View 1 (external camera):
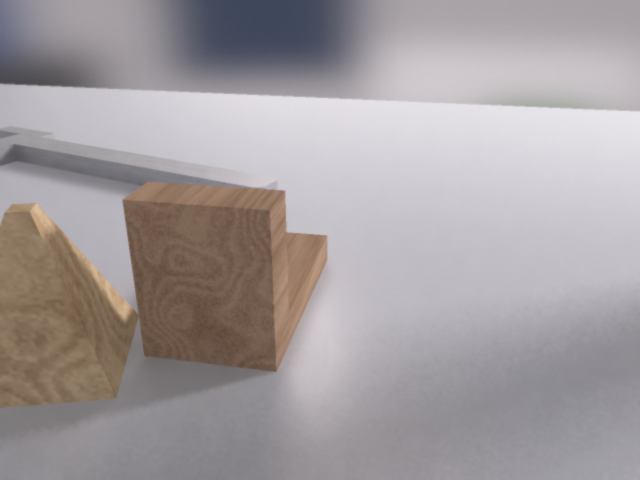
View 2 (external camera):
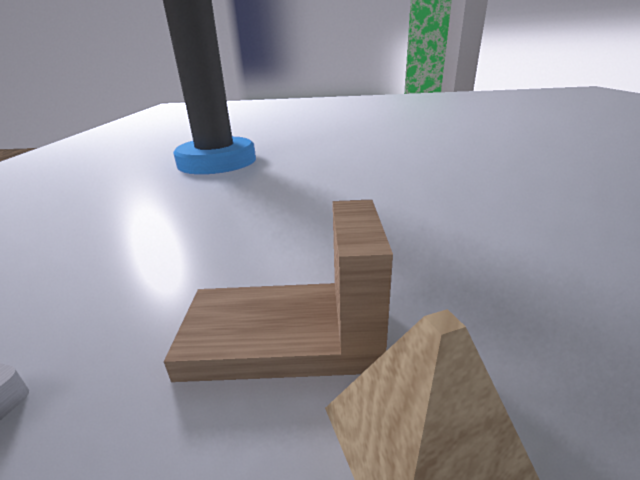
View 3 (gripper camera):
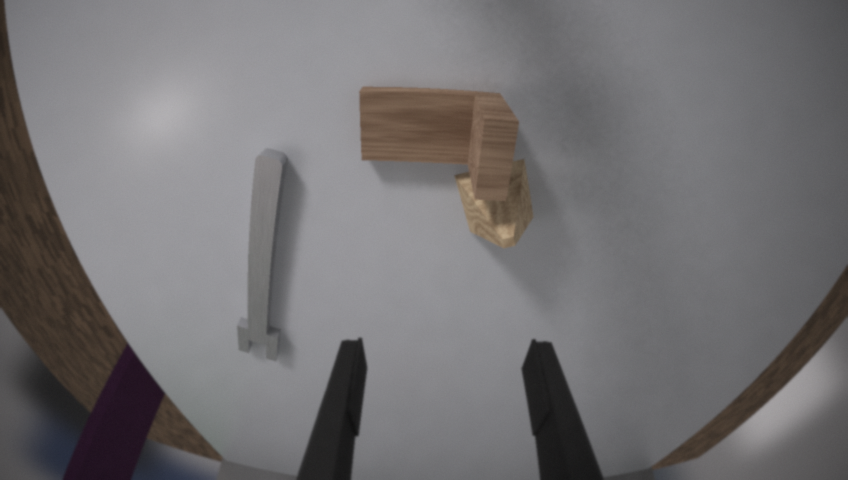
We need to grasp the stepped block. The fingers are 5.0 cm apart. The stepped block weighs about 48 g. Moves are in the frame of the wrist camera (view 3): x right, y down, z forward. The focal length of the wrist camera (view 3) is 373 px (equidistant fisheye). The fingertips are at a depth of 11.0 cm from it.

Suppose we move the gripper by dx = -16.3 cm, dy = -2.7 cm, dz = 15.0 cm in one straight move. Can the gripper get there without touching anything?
Yes

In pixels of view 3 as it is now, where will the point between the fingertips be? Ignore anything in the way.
(222, 250)

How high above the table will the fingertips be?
2.7 cm

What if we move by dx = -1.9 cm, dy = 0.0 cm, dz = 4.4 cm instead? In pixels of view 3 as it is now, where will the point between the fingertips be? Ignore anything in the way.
(394, 323)

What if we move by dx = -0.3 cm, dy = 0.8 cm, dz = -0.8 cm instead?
(438, 390)

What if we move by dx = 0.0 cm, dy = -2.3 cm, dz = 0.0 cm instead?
(447, 279)

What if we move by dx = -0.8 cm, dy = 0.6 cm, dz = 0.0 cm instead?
(418, 372)

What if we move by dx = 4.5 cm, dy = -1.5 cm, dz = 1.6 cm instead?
(568, 297)

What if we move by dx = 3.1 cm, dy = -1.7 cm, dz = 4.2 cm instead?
(514, 284)

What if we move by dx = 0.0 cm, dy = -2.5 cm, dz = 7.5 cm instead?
(437, 260)
